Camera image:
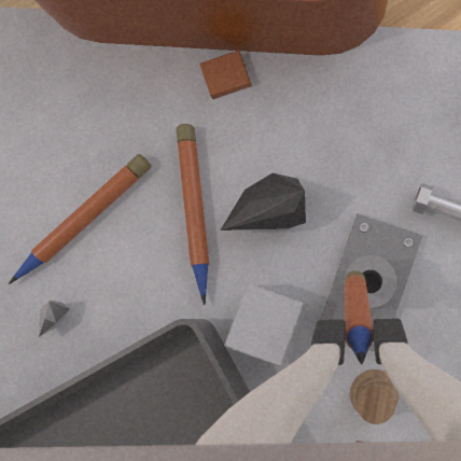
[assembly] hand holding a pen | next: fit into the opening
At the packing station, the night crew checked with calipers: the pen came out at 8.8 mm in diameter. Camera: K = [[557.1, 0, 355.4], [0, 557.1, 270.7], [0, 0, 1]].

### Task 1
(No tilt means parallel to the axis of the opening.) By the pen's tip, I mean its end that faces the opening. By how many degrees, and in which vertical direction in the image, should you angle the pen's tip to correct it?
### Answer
18.6° down

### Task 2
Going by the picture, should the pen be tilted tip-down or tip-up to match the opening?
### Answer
tip-down

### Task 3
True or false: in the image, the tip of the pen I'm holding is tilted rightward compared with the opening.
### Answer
False
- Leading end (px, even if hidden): (354, 280)
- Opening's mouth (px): (370, 281)
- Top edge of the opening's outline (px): (370, 269)
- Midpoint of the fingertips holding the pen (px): (359, 330)

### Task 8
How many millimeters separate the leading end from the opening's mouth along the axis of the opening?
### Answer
Unclear from nearly end-on: about 0 to 15 mm. A side view would help.
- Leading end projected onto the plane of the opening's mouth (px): (355, 280)
